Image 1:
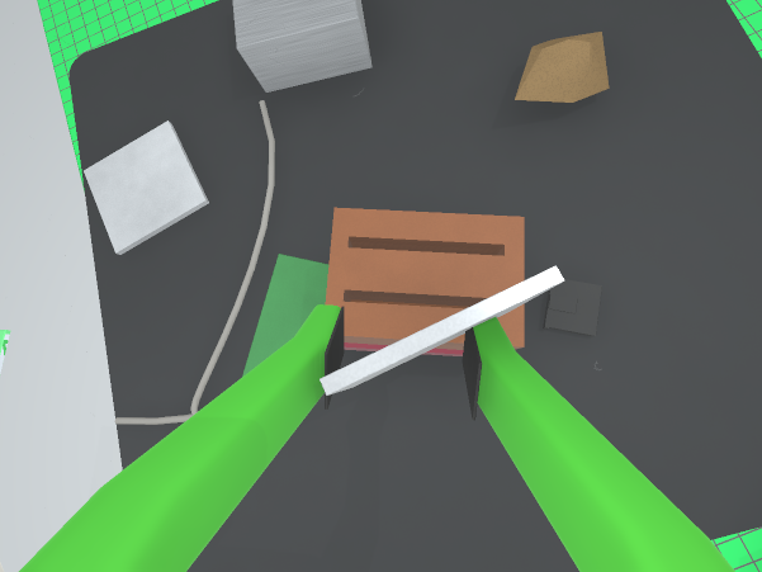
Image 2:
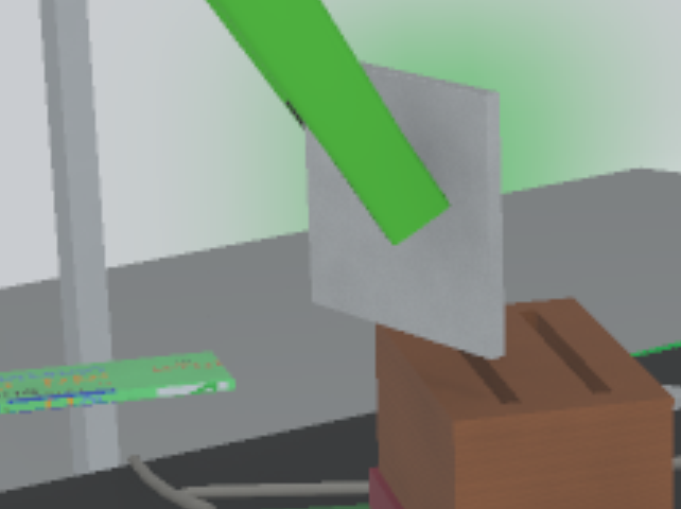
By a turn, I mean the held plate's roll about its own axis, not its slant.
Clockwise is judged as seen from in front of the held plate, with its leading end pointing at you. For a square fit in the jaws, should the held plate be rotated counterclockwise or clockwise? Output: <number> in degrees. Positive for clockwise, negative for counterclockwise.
-29
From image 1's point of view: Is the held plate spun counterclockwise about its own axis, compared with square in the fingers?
yes
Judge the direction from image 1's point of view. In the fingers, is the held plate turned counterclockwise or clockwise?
counterclockwise
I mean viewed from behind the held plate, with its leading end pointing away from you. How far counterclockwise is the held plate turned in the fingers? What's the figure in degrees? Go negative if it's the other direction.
29
